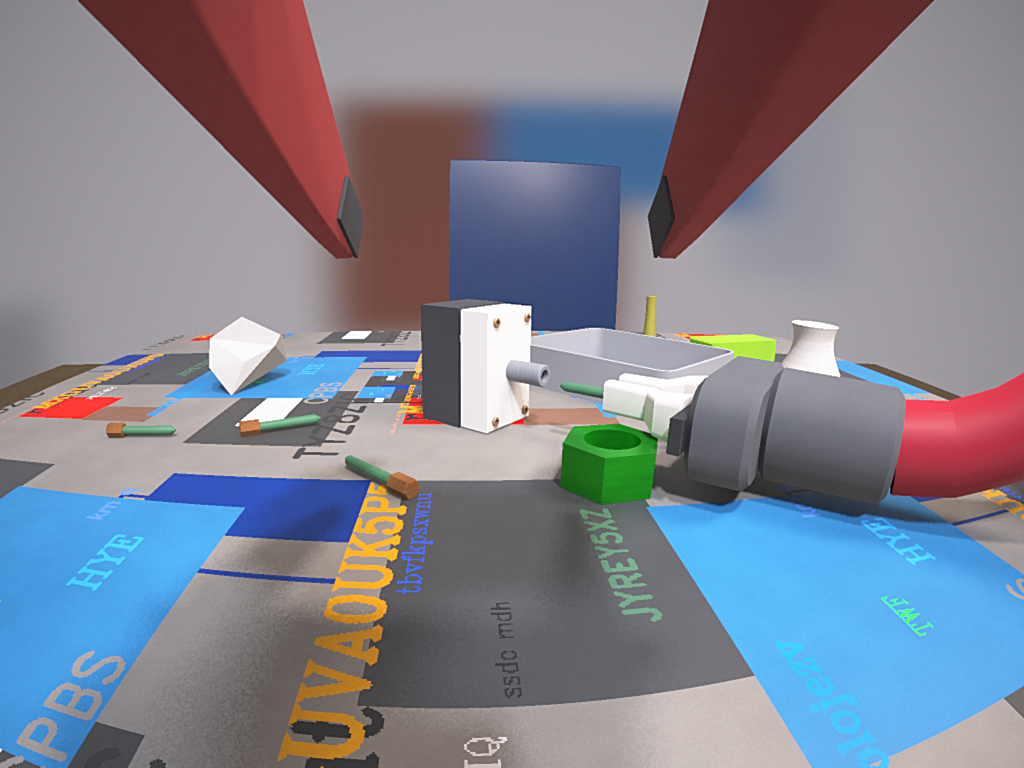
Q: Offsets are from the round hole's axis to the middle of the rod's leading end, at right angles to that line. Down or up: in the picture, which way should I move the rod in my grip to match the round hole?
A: up
